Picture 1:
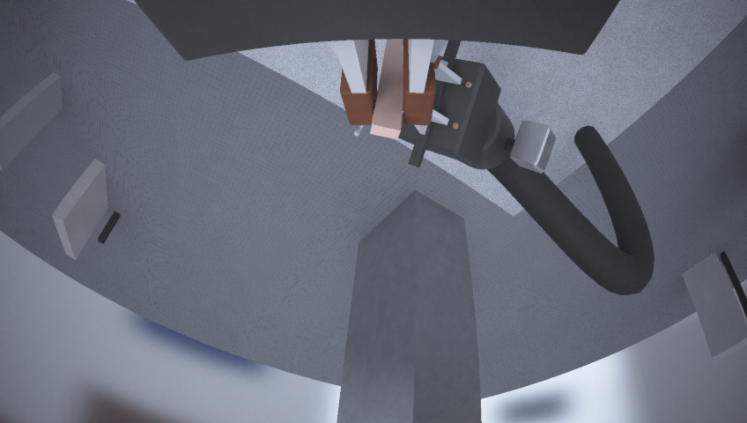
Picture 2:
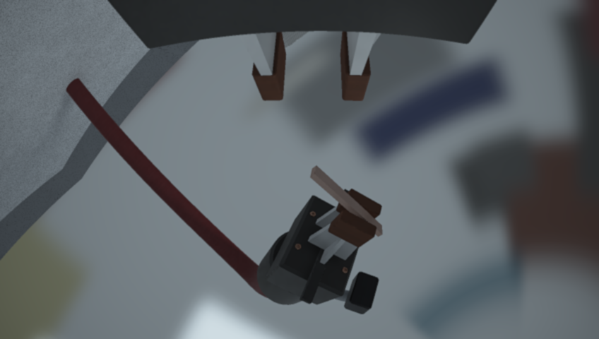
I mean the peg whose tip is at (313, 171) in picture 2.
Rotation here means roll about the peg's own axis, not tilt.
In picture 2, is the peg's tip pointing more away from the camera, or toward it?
Toward
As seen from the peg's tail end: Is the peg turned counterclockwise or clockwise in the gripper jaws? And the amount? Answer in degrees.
14° clockwise
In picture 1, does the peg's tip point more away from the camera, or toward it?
Away
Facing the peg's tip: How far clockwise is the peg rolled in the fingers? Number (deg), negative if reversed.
-14
